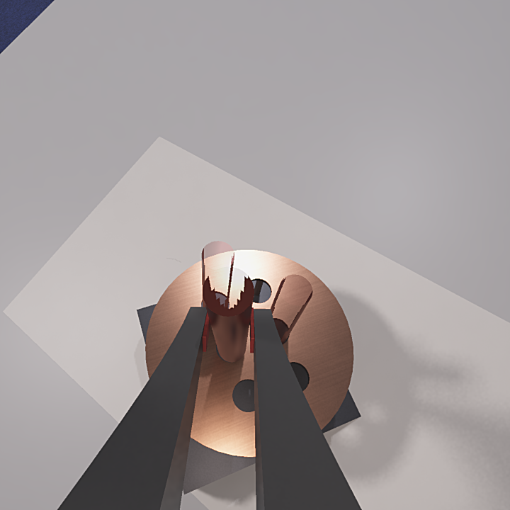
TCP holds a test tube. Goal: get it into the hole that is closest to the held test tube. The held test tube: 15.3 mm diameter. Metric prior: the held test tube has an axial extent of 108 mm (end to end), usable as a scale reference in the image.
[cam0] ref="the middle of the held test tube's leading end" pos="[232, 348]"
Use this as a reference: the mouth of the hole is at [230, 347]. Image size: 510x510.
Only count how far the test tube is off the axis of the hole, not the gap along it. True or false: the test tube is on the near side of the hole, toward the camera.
True

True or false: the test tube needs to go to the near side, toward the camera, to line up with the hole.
False

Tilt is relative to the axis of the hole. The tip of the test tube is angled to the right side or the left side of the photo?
It is angled to the right side.

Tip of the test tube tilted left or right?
Right

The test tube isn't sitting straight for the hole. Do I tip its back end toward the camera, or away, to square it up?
Away

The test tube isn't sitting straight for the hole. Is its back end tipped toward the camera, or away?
Toward

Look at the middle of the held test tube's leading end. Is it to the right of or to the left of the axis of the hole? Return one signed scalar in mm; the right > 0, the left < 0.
0.7

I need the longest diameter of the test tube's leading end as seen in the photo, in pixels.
25 px

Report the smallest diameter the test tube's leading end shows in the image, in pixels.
25 px

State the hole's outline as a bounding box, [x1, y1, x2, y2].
[215, 332, 245, 362]

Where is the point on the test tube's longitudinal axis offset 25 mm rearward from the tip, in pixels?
[231, 340]

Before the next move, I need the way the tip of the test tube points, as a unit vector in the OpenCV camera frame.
[-0.04, 0.38, 0.92]

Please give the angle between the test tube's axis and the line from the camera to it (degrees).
9 degrees

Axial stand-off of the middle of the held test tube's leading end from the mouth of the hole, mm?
3.8 mm

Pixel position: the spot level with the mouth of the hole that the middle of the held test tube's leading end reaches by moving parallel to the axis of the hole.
[231, 350]

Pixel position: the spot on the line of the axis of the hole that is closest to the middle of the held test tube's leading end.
[231, 345]
